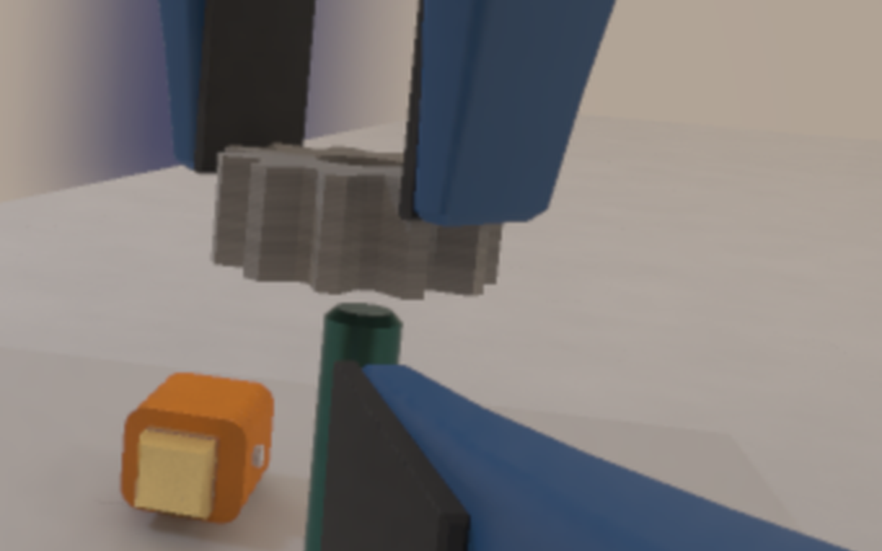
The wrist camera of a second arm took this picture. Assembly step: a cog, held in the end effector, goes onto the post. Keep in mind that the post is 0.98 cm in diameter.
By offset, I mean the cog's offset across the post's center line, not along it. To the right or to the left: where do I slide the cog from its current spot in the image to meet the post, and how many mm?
To the right, 2.1 mm

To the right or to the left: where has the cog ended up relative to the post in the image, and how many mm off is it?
To the left, 2.1 mm
